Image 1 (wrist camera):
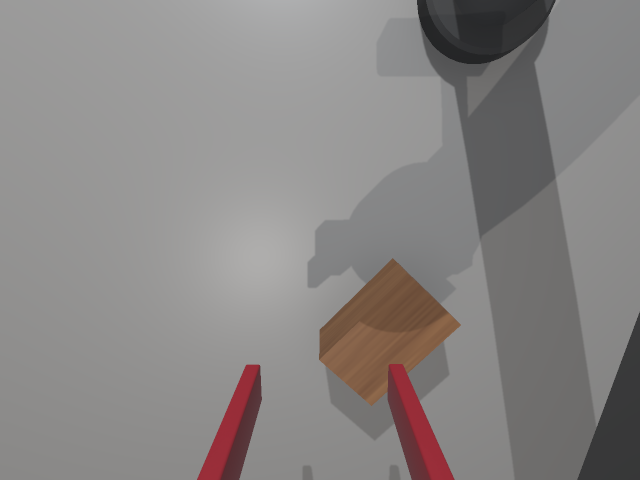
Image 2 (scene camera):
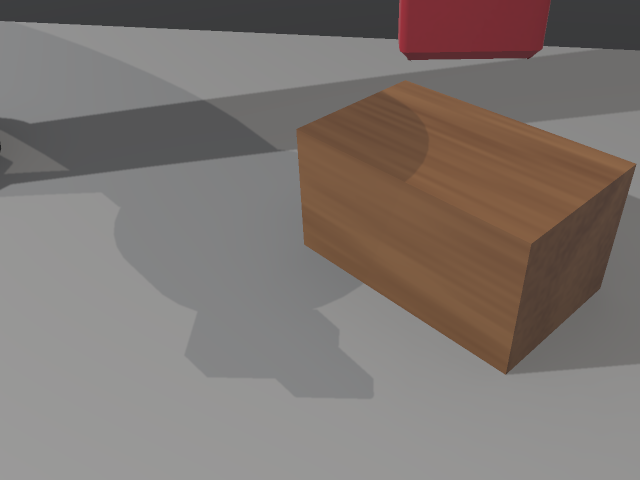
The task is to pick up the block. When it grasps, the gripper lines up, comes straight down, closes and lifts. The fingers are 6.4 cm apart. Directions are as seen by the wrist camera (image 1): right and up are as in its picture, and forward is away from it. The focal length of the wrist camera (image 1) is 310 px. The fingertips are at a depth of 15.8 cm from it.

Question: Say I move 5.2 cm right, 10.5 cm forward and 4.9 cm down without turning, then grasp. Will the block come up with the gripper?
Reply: No
